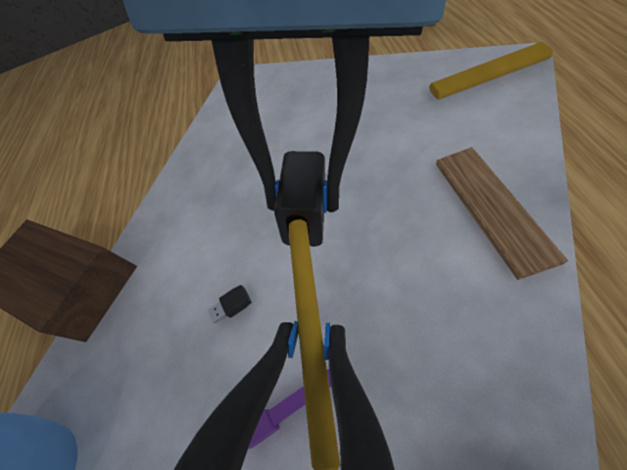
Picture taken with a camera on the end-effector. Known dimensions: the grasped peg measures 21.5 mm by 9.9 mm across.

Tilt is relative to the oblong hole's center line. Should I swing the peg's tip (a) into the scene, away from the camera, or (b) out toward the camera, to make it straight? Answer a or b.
b
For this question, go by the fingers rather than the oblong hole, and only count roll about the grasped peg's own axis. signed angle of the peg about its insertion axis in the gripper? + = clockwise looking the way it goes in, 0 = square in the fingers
+7°
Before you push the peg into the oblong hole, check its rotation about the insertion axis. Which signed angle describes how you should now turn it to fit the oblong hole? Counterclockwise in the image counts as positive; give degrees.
+7°
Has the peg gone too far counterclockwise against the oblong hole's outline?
No
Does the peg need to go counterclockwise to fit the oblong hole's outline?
Yes
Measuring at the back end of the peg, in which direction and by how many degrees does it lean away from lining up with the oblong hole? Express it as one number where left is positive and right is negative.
-11°
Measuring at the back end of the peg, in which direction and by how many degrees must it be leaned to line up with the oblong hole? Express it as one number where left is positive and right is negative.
+11°
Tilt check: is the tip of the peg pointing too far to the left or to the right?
left
